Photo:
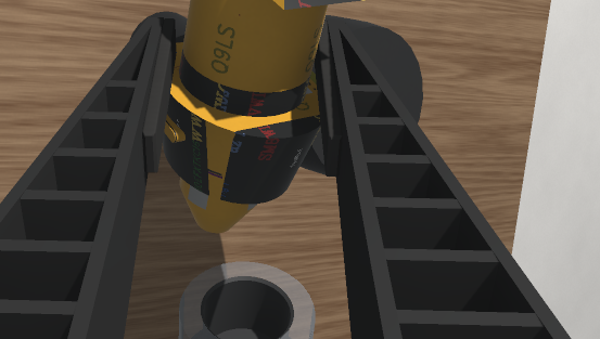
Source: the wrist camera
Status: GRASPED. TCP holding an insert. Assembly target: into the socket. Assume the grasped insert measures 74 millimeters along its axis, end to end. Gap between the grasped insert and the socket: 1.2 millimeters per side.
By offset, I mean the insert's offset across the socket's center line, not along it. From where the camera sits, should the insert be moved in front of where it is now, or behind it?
in front

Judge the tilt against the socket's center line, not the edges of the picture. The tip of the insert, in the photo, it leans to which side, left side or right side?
left

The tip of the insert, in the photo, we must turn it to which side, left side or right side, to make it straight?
right

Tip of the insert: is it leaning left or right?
Left.

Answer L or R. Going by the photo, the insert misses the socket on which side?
L

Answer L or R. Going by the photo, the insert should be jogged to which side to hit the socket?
R

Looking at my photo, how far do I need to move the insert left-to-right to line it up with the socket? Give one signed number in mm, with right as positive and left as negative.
+8.2 mm
